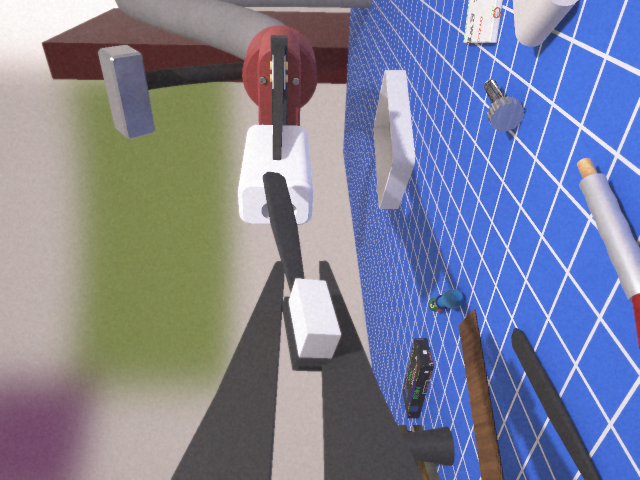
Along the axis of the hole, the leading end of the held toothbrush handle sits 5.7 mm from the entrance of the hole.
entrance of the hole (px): [279, 211]
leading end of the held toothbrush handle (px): [273, 173]
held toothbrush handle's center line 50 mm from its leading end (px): [287, 240]
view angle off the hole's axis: 33°
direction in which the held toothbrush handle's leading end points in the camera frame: [-0.18, -0.59, 0.79]
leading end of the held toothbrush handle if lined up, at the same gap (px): [278, 217]
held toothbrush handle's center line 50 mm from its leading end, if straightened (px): [270, 241]

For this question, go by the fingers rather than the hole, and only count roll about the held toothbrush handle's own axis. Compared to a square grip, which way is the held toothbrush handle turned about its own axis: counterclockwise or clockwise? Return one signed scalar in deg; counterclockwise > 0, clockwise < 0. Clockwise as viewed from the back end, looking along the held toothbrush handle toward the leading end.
-15

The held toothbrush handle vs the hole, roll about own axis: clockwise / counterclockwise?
clockwise

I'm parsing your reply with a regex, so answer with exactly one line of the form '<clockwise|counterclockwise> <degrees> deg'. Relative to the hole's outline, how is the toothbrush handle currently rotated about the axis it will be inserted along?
clockwise 13 deg

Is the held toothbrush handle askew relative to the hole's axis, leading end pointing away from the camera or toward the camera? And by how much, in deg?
away, 1°

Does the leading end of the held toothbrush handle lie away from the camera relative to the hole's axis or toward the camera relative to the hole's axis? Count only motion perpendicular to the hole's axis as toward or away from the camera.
toward

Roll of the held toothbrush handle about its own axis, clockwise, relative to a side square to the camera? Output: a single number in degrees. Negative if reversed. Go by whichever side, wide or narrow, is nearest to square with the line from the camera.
+23
